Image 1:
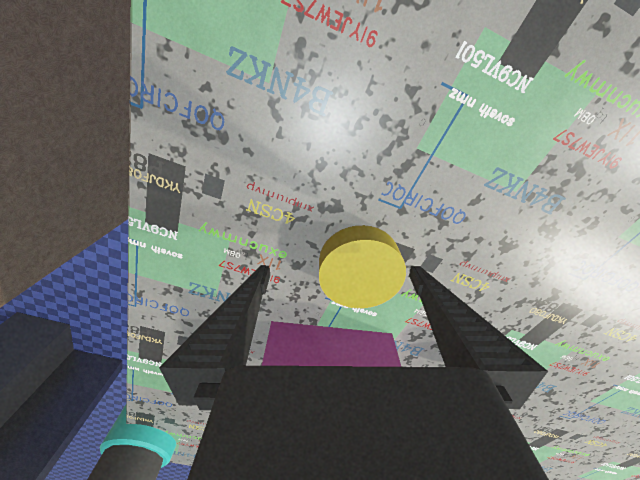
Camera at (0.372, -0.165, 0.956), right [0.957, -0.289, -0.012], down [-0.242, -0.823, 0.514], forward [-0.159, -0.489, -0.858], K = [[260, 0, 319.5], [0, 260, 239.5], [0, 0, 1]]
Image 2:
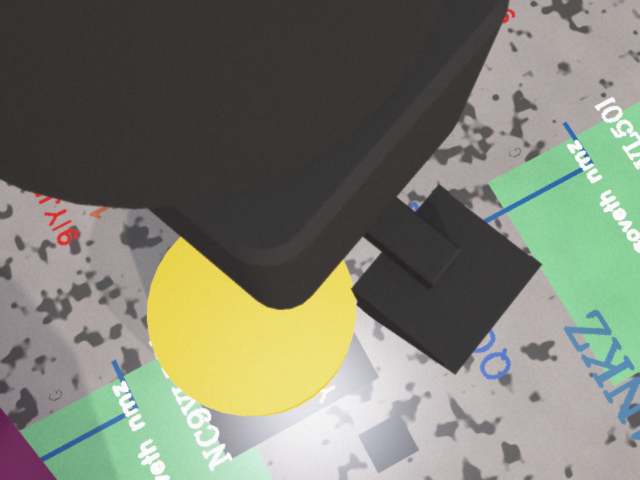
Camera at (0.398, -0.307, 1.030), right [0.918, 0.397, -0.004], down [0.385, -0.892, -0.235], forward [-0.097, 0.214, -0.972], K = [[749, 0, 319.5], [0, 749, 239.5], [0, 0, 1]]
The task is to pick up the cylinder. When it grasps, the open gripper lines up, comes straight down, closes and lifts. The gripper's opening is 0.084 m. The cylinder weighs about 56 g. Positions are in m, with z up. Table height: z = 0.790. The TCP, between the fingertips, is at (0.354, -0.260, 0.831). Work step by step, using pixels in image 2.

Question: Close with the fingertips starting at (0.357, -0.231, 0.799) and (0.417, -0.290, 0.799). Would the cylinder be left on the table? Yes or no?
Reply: Open fingertips: (299, 152) and (403, 394)
Their height above the table: 0.009 m
Way in: clear.
The fingers overlap it by 0.012 m from their tips.
They only catch its edge, so the first finger pushes it aside.
Answer: Yes
